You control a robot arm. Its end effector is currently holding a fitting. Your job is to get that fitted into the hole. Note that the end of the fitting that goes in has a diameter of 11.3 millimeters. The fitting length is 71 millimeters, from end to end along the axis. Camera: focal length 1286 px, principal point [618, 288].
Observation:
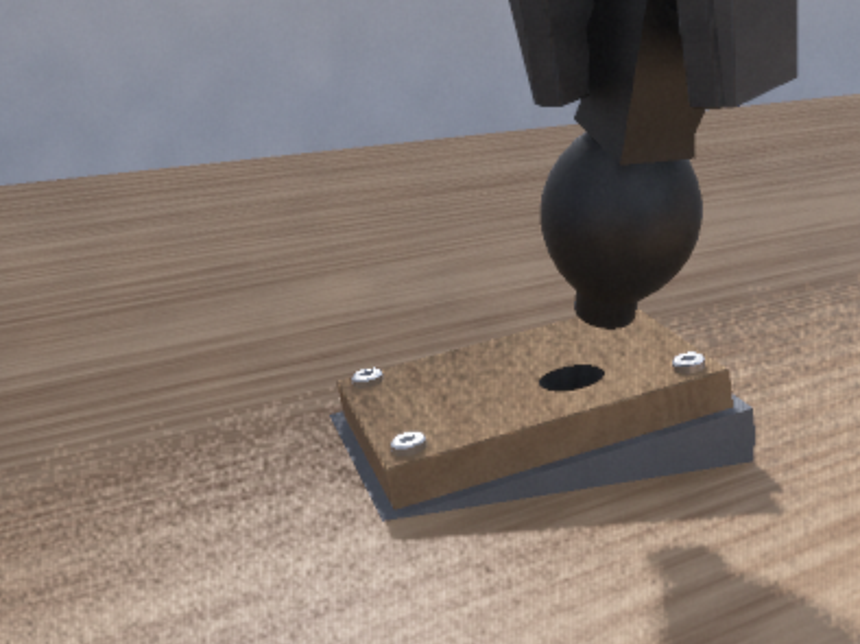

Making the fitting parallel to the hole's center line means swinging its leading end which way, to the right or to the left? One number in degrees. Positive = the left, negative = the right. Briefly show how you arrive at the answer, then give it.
Leading end at [604, 312]
50 mm back along its center line: [648, 51]
If it were straight, that would be at [561, 35]
The difference has a component of 79.6 px to the right
At about 6.09 px/mm, that's 79.6 / 6.09 = 13.1 mm
Its rear end leans asin(13.1 / 50) = 15° that way, so its leading end points to the left
So: -15

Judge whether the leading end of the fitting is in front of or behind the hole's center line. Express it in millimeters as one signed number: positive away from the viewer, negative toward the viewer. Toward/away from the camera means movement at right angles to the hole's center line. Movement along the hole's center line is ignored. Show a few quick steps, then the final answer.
Leading end at [604, 312], hole at [571, 377]
Gap along the axis ≈ 13.7 mm
Pushed straight in, it lands at [615, 382]
Its miss has a component of 11.8 px toward the viewer
Scale that way ≈ 2.05 px/mm
Offset = 11.8 / 2.05 = 5.8 mm
So: -5.8

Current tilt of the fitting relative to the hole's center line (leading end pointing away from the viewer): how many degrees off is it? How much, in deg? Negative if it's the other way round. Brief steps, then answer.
If it were straight, the fitting would be seen about 71° from end-on
It's seen about 58° from end-on
Its rear end leans 71 - 58 = 13° toward the viewer, so its leading end points away from the viewer
So: 13
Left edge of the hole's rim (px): [538, 383]
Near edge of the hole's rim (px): [573, 390]
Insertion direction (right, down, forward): [0.14, 0.94, 0.32]
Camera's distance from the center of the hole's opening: 24.2 cm
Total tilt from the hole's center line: 20°
